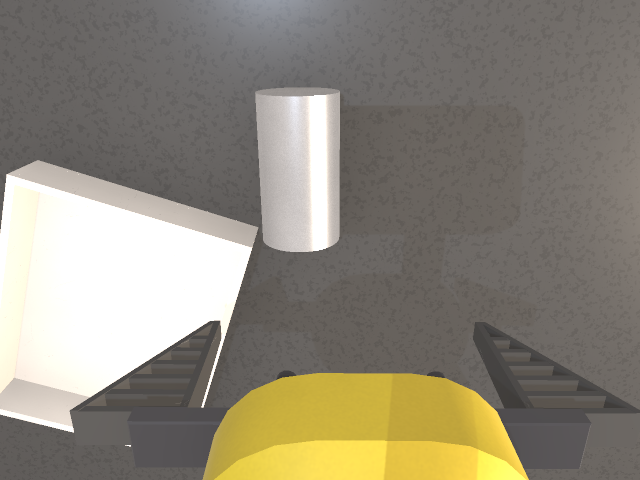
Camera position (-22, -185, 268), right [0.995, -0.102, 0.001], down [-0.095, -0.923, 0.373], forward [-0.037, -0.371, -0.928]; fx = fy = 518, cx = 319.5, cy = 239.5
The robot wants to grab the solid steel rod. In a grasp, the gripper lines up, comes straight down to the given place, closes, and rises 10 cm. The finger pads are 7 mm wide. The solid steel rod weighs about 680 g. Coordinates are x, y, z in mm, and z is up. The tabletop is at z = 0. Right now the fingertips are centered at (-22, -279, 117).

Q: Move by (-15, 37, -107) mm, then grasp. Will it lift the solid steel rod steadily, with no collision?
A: Yes.

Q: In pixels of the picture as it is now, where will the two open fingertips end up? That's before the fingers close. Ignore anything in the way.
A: (215, 155) and (384, 156)

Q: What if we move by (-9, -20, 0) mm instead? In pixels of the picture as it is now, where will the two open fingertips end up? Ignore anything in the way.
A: (206, 380) and (448, 381)

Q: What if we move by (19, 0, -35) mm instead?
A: (282, 277) and (496, 279)

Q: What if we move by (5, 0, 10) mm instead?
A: (230, 344) and (498, 346)

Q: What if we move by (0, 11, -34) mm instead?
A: (231, 258) and (450, 259)

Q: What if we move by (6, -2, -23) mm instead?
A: (247, 299) and (471, 300)

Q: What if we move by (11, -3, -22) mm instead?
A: (260, 302) and (486, 303)

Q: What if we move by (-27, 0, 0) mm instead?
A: (142, 336) and (393, 337)
